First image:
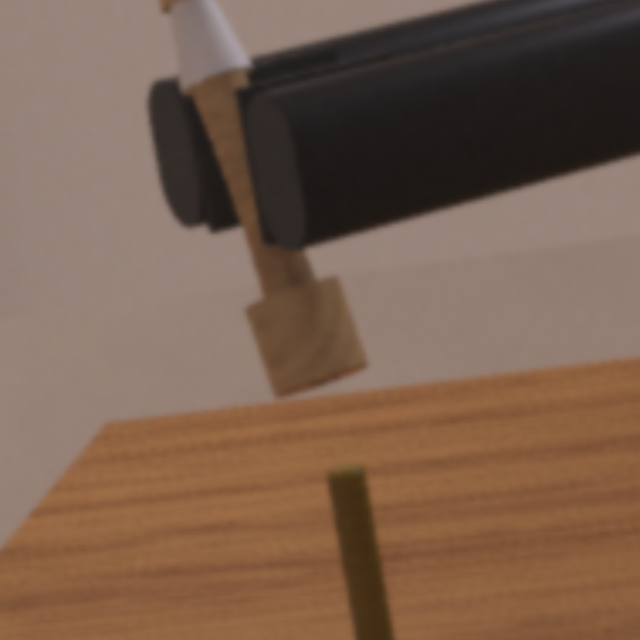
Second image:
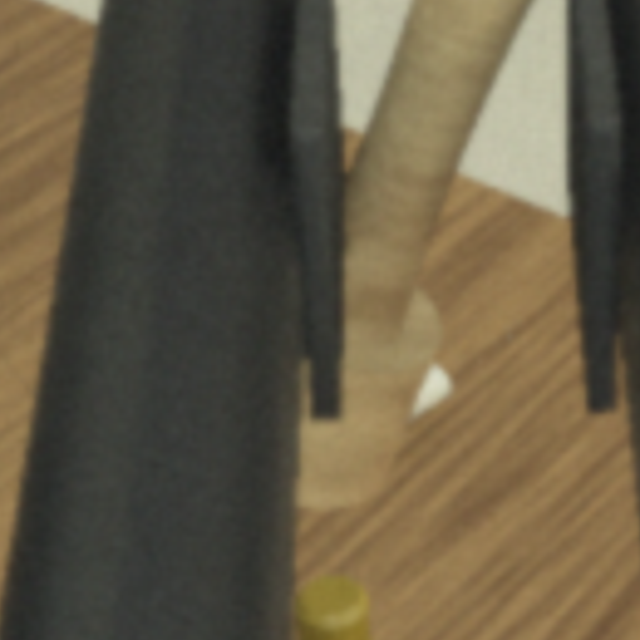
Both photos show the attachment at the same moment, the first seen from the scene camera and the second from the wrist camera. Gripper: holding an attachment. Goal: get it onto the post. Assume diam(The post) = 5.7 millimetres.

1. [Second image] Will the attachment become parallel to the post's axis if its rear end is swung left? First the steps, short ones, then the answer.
Leading end at x=295, y=444
30 mm back along its center line: x=421, y=125
If it were straight, that would be at x=269, y=110
The difference has a component of 151.0 px right
At about 14.61 px/mm, that's 151.0 / 14.61 = 10.3 mm
Its rear end leans asin(10.3 / 30) = 20° that way, so its leading end points left
=> Yes
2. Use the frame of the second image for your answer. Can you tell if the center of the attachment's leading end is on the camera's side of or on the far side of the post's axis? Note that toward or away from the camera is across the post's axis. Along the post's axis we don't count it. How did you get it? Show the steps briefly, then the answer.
The second image: leading end at x=295, y=444, post at x=331, y=595
The first image: leading end at x=322, y=382, post at x=344, y=466
Let g be the gap along the axis, d the offset away from the second image's camera, and s the offset to the right in the second image
s ≈ -1.8 mm
In the second image it looks 11.2 mm out along the axis: 0.72 g + 0.69 d = 11.2
In the first image it looks 12.2 mm out along the axis: 0.96 g - 0.13 d + 0.23 s = 12.2
Solving: g = 13.4 mm, d = 2.2 mm
=> Far side
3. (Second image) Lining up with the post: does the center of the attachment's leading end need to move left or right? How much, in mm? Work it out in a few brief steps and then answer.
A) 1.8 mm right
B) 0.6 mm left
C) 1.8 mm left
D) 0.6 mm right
Leading end at x=295, y=444, post at x=331, y=595
Gap along the axis ≈ 13.4 mm
Pushed straight on, it lands at x=305, y=576
Its miss has a component of 23.9 px left
Scale that way ≈ 13.05 px/mm
Offset = 23.9 / 13.05 = 1.8 mm
=> A
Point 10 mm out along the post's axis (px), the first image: x=332, y=399
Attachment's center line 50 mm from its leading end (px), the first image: x=208, y=53
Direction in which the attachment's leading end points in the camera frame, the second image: [-0.32, 0.79, 0.52]
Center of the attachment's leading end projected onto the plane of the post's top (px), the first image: x=338, y=473
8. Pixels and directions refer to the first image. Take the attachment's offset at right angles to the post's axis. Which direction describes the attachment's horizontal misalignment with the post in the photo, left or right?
Left
